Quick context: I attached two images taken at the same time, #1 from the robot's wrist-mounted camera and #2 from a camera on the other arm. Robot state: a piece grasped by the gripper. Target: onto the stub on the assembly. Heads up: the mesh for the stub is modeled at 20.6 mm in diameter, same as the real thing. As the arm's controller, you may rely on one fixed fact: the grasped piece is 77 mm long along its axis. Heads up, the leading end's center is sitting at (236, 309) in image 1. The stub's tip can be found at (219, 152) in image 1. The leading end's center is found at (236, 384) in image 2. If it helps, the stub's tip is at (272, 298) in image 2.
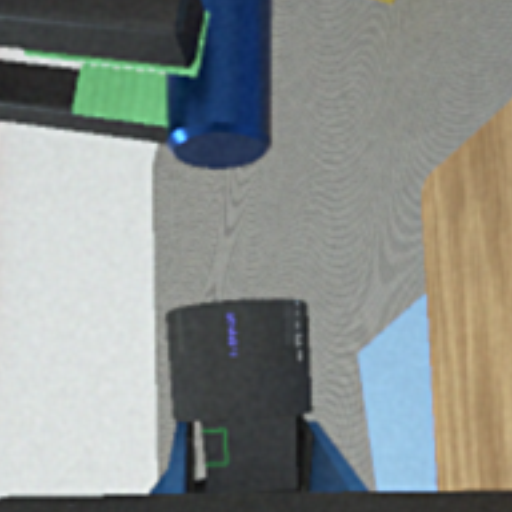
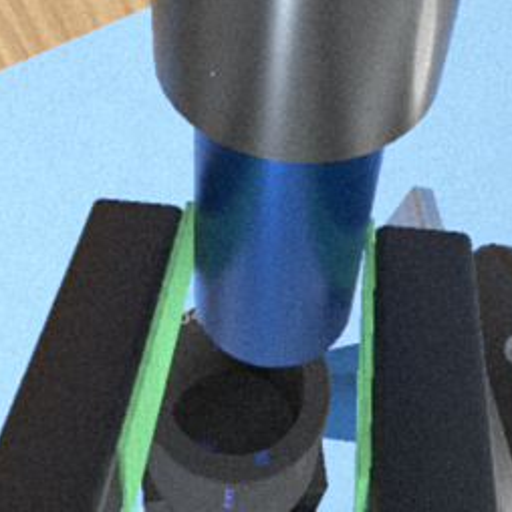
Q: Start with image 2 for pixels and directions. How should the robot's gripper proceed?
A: Tilt the piece's rear end 3 degrees toward the viewer, pivoting on its leading end. Shift the piece 4.2 mm to the right and 2.8 mm toward the viewer. Then slide it straight on.
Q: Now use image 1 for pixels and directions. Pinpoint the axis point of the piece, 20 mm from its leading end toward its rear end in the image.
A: (241, 405)
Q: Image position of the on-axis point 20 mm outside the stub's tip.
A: (219, 257)
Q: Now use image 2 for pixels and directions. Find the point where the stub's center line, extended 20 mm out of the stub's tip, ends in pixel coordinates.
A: (265, 372)
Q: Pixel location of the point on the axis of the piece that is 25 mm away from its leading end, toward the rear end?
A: (231, 446)
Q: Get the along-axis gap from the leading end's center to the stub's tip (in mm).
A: 29.7
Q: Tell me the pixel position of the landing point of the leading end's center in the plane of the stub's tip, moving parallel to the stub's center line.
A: (242, 276)
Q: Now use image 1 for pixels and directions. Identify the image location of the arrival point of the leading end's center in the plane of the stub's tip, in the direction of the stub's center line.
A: (235, 159)
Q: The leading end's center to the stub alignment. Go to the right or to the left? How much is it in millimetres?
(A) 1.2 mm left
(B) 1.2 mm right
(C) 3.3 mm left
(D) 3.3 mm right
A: C
